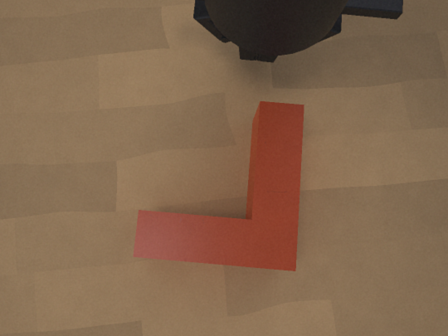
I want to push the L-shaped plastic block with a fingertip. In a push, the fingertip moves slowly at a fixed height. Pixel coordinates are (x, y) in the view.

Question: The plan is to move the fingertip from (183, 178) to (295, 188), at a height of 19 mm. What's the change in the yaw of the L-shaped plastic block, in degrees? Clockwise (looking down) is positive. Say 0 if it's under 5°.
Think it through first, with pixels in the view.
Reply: In the view, it goes mostly right.
The center of mass is at (241, 207).
The push's line passes above the center of mass.
Pushing right, above the center of mass, turns it clockwise.
Answer: 16
